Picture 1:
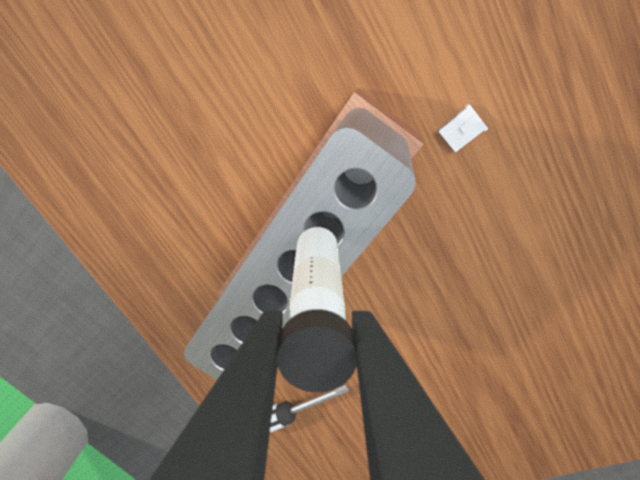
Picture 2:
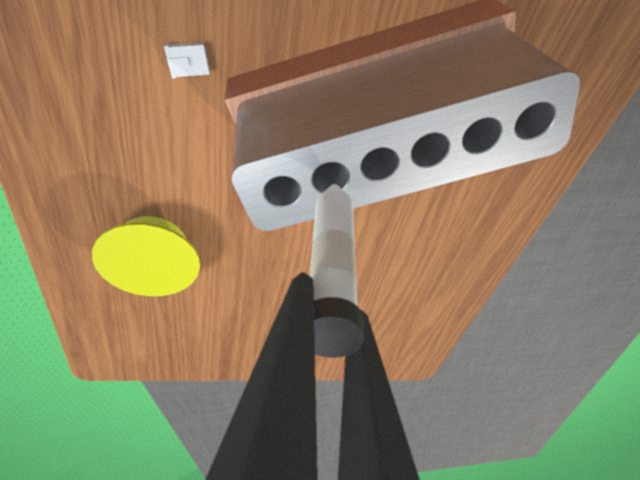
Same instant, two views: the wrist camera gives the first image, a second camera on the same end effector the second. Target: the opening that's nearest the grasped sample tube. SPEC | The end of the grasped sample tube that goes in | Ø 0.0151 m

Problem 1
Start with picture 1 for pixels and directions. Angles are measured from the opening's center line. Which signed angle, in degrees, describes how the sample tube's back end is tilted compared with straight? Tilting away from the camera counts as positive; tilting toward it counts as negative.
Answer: -5°
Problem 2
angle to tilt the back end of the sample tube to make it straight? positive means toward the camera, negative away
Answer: -5°
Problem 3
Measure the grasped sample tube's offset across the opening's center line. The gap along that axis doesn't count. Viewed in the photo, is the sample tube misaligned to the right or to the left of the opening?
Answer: Left
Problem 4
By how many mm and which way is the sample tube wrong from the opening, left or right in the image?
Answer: 2 mm left
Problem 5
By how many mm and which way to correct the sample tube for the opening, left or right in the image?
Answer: 2 mm right
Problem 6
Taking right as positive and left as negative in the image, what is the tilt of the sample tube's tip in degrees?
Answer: -8°
